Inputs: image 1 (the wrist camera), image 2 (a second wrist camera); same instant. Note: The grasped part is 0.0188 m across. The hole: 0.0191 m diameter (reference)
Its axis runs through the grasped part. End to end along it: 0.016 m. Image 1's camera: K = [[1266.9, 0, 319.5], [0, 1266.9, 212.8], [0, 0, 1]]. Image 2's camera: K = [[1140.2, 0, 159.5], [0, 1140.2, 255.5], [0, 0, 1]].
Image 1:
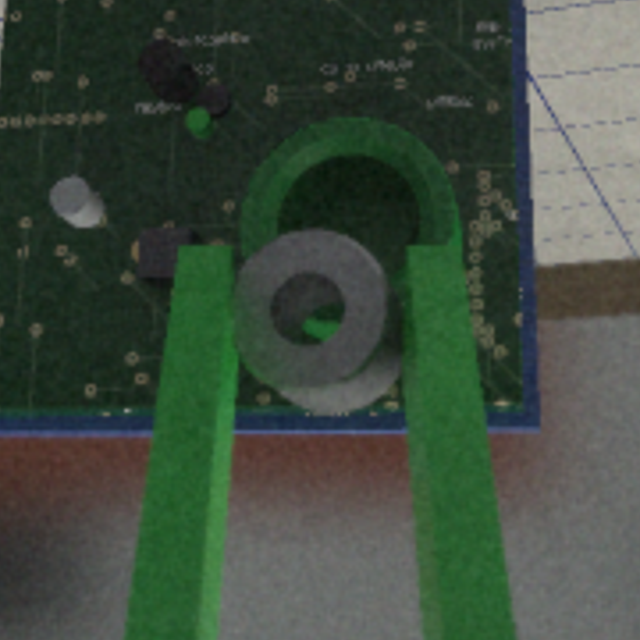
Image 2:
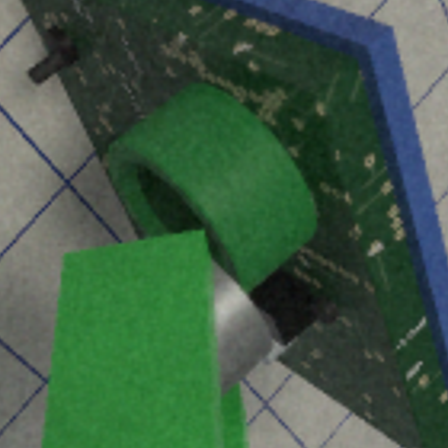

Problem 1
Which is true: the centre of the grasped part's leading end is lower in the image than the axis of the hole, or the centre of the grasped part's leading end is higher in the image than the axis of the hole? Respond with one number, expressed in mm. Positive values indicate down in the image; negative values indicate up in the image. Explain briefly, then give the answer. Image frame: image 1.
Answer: Leading end at (333, 336), hole at (346, 218)
Gap along the axis ≈ 4.7 mm
Pushed straight in, it lands at (339, 343)
Its miss has a component of 125.2 px down in the image
Scale that way ≈ 7.58 px/mm
Offset = 125.2 / 7.58 = 16.5 mm
So: +16.5
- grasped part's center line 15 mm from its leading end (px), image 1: (308, 310)
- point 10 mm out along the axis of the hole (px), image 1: (334, 195)
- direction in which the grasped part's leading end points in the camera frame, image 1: [0.20, 0.29, 0.94]
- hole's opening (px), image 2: (171, 225)
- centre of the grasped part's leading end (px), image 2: (222, 298)
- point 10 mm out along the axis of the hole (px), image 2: (118, 268)
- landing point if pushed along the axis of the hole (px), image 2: (248, 275)
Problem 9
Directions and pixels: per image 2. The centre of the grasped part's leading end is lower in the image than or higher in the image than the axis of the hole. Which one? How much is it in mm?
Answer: lower, 12.0 mm
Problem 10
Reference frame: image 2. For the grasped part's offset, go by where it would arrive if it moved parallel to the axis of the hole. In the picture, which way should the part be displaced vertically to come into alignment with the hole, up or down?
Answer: Up
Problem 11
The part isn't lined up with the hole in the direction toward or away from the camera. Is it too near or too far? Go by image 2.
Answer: Too near
